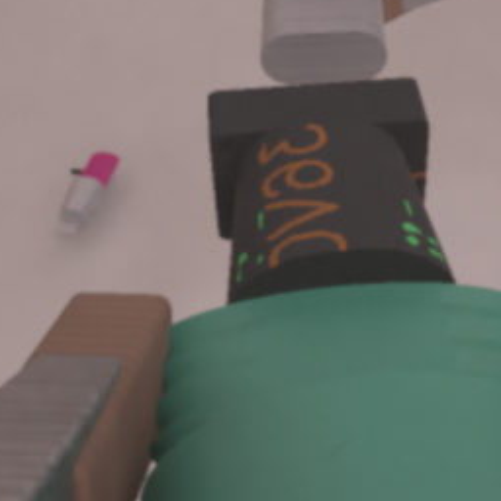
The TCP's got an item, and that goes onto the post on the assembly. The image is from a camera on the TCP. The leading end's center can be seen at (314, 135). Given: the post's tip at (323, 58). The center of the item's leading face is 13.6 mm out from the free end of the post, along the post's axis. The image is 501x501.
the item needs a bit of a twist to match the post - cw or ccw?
ccw

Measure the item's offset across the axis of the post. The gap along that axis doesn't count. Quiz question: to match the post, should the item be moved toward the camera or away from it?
Toward it

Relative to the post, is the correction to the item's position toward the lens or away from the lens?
Toward the lens

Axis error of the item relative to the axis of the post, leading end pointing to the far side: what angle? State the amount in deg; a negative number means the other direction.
0

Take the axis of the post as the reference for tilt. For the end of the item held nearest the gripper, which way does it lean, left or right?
right

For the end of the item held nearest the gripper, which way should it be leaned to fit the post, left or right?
left

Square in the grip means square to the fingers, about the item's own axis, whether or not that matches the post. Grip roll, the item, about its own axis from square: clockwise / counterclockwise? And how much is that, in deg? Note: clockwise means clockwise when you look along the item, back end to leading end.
0°
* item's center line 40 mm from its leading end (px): (357, 416)
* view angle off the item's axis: 39°
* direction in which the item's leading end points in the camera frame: [-0.12, -0.64, 0.76]
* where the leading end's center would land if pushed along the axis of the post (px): (313, 67)
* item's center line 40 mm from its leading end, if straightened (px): (318, 420)
